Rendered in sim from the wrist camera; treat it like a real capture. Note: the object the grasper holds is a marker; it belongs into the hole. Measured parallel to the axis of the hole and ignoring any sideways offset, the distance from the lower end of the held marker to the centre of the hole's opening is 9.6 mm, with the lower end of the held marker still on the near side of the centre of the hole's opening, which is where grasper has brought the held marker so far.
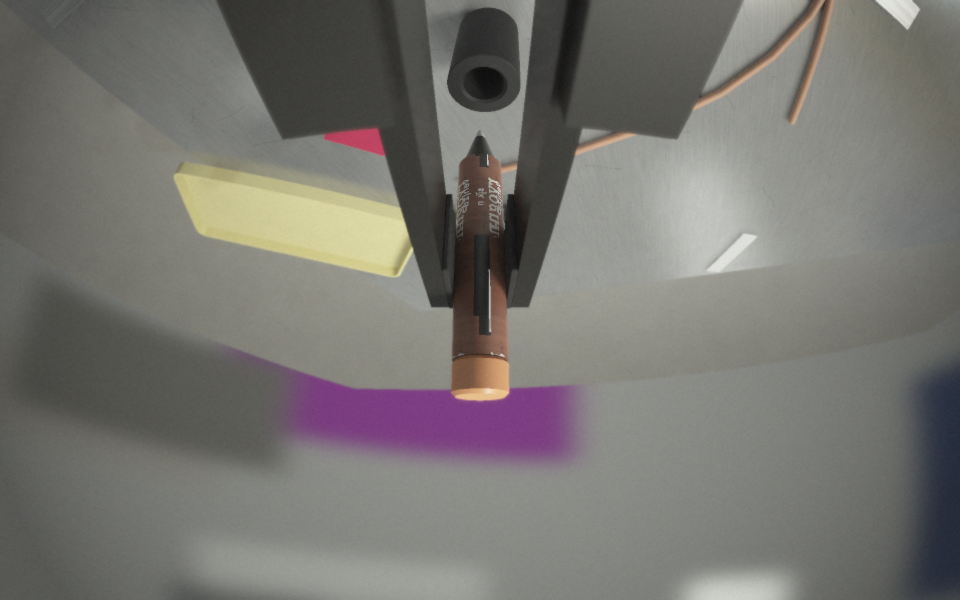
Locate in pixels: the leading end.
(479, 131)
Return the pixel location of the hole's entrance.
(483, 85)
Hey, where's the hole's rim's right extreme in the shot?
(504, 87)
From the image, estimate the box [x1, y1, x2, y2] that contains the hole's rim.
[463, 68, 504, 101]
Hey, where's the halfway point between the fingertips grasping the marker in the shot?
(480, 272)
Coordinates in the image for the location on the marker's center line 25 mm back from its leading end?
(479, 179)
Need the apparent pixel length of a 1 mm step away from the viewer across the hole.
2.2
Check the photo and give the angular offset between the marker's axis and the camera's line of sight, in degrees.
40.9°
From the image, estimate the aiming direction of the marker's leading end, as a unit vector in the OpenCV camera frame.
[0.00, -0.92, 0.39]
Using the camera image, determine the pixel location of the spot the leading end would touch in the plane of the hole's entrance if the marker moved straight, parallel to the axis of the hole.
(481, 116)
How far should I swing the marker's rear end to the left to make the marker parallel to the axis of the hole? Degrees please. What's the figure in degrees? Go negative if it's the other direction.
3.0
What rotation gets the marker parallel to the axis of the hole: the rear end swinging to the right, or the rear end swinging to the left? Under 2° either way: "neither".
left
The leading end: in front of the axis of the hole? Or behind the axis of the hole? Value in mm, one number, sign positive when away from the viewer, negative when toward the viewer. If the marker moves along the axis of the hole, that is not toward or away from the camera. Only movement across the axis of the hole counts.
15.1
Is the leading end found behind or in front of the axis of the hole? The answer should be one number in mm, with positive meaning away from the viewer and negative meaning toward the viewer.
15.1
